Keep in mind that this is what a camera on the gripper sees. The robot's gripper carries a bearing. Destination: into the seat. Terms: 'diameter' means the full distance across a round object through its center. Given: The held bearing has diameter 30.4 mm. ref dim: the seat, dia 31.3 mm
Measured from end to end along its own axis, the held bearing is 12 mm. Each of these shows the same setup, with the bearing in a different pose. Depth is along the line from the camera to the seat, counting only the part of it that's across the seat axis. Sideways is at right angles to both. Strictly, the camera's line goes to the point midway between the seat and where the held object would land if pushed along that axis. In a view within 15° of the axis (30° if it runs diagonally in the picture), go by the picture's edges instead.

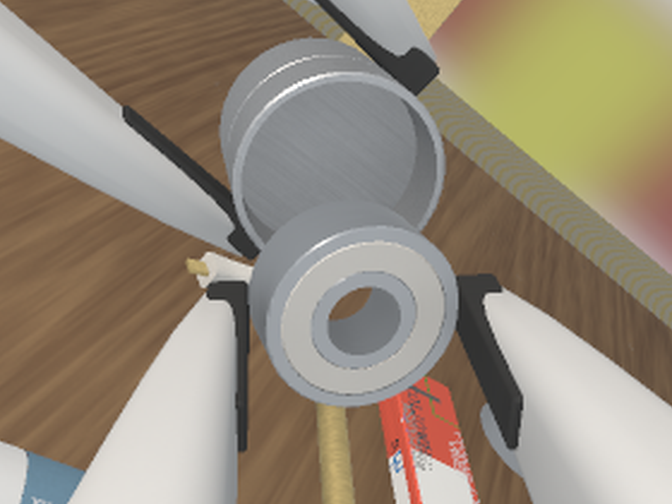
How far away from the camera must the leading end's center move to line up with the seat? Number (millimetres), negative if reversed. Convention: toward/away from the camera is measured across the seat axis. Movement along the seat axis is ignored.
-15

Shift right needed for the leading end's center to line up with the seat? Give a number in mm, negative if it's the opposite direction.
+8
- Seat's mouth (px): [339, 180]

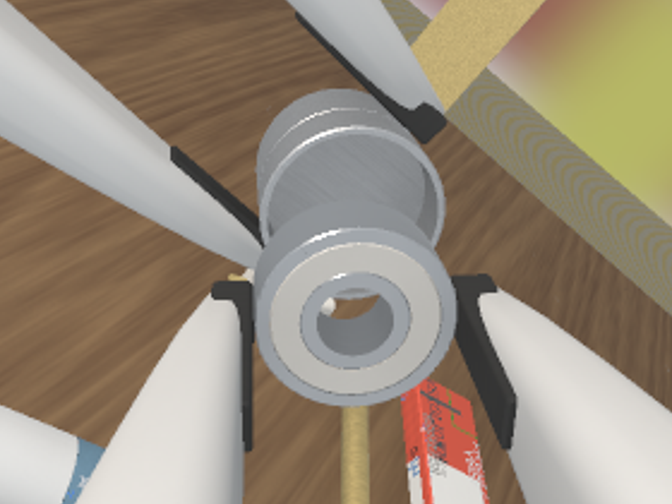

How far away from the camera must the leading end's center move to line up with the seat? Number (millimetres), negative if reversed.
-3

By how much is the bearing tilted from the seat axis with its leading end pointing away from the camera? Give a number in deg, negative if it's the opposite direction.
0

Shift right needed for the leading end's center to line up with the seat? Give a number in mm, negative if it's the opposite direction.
+5
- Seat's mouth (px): [352, 217]

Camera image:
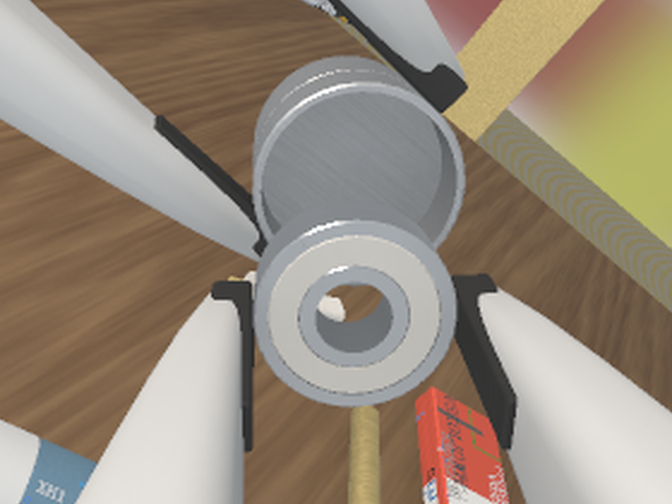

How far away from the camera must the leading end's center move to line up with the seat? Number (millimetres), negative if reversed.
-14

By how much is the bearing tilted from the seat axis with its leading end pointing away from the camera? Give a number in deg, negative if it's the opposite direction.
+2

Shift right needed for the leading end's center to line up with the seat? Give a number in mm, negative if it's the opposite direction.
+6
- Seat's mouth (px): [357, 189]

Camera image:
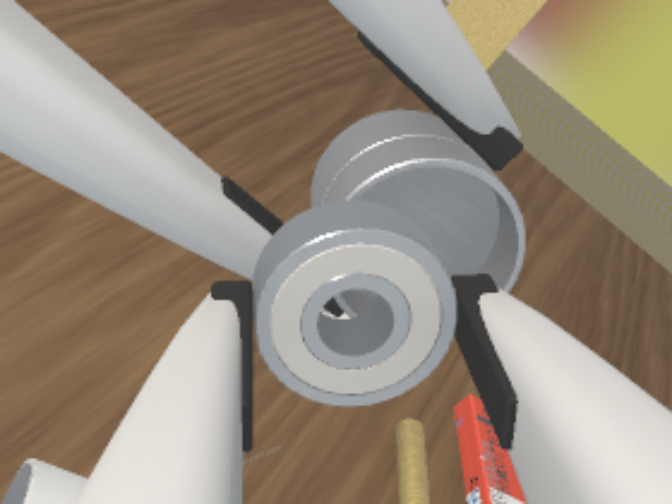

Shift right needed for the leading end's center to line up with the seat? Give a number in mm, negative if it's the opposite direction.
+14
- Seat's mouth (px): [423, 255]

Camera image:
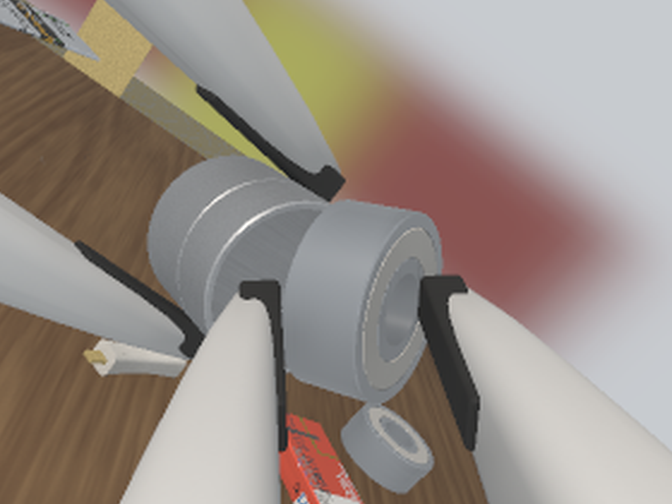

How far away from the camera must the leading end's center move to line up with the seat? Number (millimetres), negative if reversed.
+5

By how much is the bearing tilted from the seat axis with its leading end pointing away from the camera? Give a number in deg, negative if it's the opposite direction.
-23

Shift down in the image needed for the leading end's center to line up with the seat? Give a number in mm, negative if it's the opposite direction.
+4
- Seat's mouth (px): [292, 292]

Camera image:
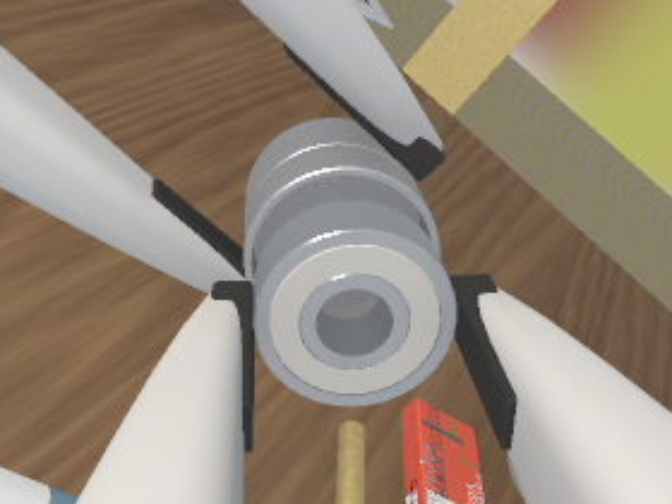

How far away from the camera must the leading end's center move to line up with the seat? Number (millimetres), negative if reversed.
0

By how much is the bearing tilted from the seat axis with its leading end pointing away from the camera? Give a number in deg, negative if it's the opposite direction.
0

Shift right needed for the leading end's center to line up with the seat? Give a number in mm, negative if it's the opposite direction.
0
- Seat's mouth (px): [340, 261]

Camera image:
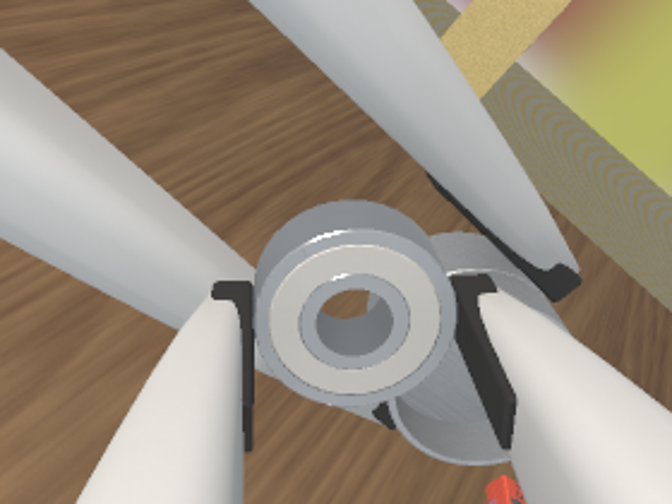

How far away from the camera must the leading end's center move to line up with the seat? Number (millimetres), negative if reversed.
+29

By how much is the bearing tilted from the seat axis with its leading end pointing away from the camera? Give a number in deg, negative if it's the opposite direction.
0

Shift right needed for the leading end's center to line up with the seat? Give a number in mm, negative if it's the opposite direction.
+16
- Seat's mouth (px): [485, 389]

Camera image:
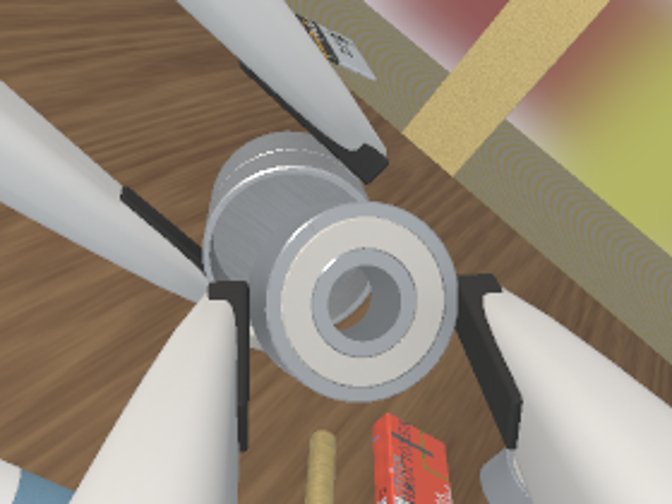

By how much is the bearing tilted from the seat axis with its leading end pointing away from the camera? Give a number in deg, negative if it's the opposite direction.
+14

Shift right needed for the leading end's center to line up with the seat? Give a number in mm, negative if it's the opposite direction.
-7
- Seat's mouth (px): [291, 254]
